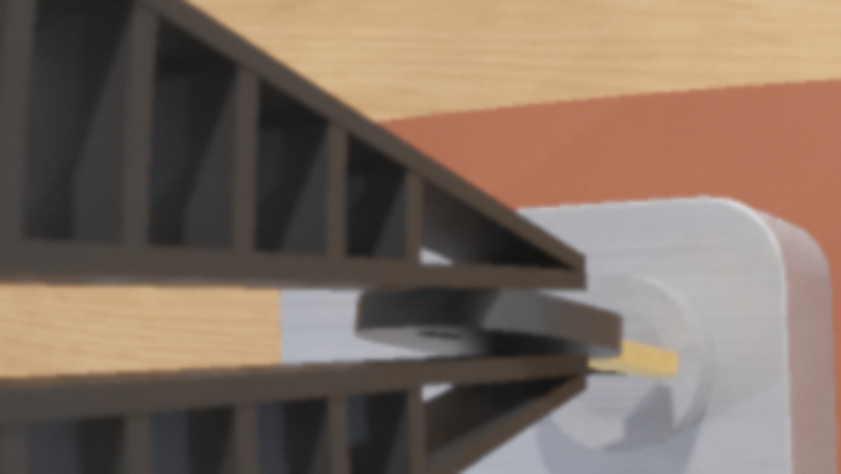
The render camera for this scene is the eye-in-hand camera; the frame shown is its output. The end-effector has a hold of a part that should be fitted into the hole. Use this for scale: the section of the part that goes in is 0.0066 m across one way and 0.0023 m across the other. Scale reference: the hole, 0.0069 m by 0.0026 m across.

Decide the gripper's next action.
Swing the part's tail end 10 degrees toward the bottom of the picture and 14 degrees to the near side, pivoting on its leading end. Move the part 0.11 cm toward the top of the picture and 0.70 cm to the far side. Then slide it straight in.
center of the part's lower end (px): [666, 367]
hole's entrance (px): [614, 363]
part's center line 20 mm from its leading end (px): [556, 342]
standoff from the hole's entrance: 0.29 cm
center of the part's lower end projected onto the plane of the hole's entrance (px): [674, 366]
